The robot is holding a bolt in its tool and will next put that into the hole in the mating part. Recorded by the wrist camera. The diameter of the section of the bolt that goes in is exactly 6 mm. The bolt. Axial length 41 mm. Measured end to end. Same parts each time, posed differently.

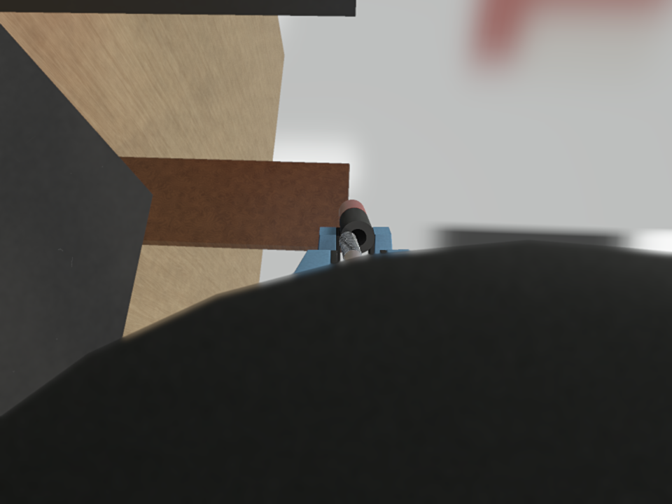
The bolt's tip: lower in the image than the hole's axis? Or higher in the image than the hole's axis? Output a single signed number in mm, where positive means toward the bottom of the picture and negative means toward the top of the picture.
0

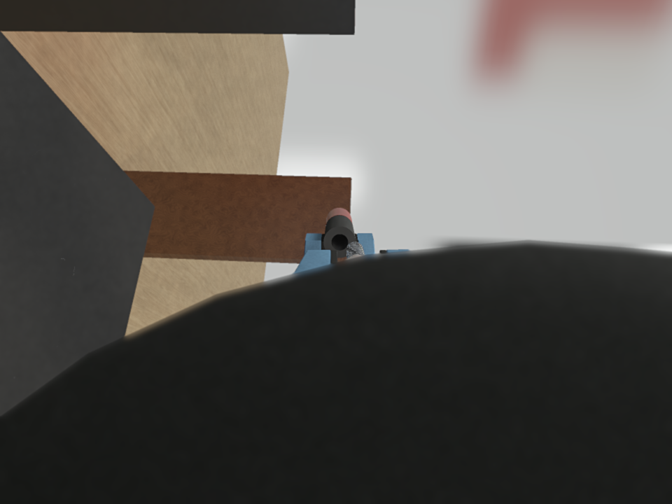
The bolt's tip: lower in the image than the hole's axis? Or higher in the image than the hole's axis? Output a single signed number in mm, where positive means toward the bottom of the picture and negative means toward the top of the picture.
1

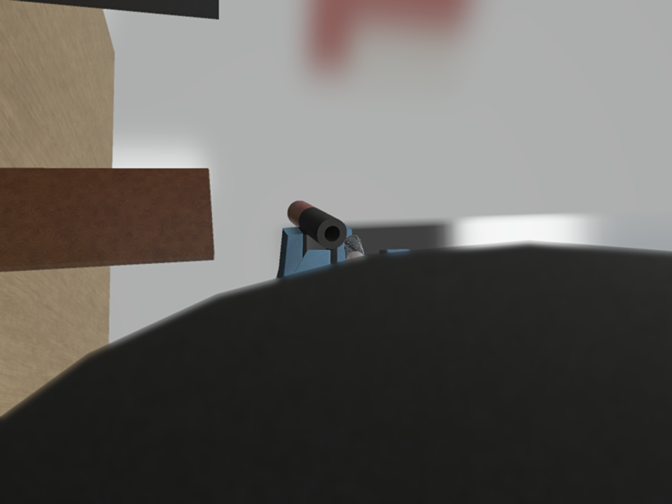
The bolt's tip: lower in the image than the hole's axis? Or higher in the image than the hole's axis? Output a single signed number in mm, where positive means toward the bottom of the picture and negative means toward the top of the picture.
0

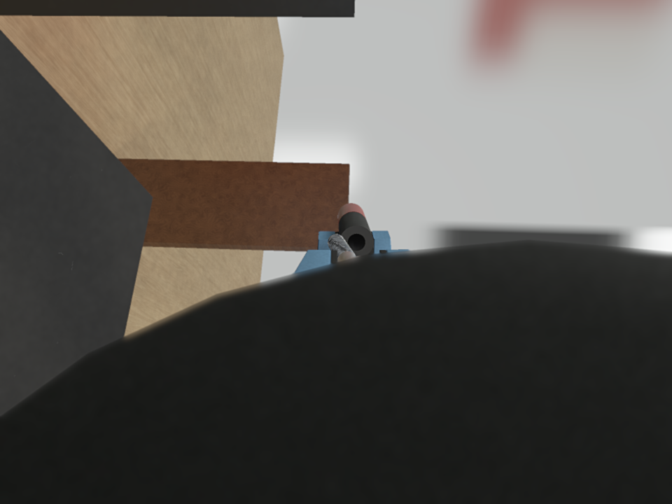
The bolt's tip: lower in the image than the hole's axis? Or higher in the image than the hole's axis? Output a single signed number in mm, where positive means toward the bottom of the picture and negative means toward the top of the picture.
0

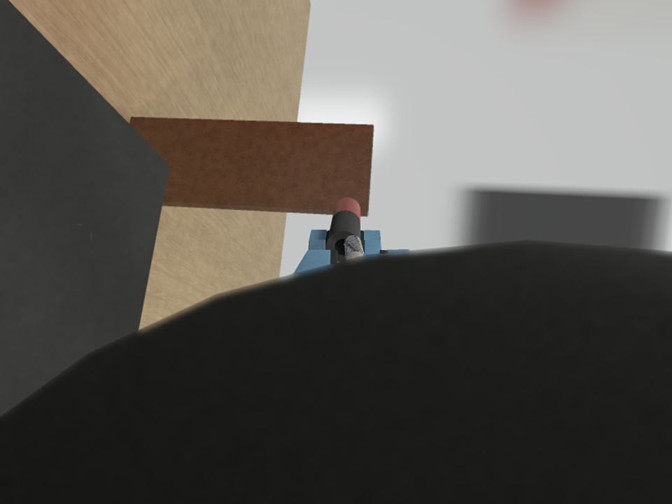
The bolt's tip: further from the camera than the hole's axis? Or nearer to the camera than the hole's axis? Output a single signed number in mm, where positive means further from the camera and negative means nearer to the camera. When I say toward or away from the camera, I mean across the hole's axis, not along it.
-2

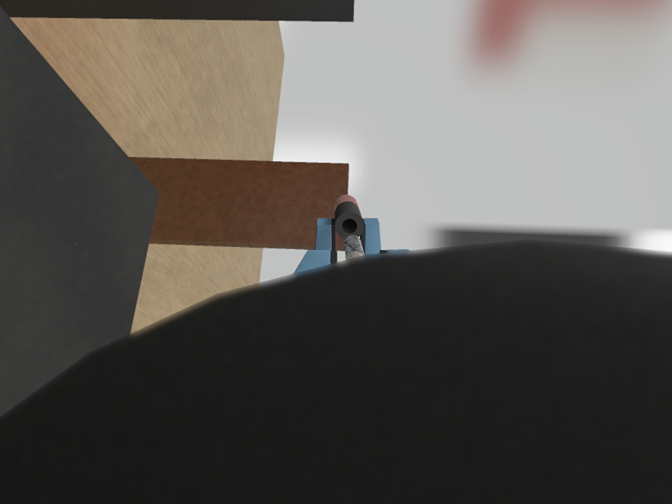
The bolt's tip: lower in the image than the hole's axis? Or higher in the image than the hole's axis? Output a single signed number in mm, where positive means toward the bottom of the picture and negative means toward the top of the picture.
0

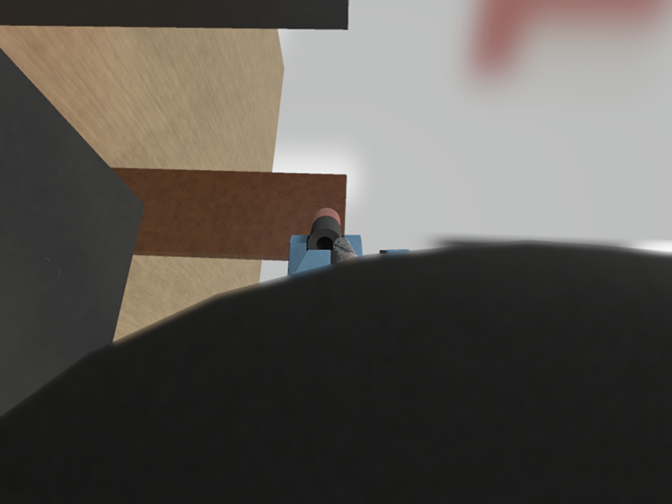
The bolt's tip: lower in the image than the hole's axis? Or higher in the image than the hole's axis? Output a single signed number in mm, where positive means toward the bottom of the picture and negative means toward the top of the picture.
0

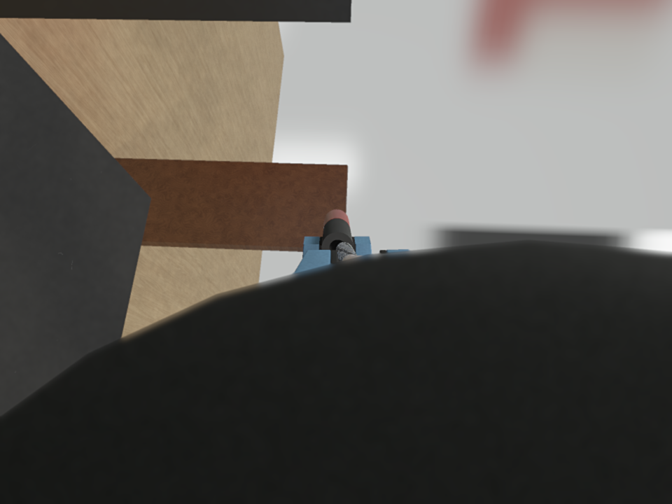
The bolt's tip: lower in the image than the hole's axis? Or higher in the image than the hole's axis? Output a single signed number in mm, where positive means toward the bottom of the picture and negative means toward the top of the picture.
-2
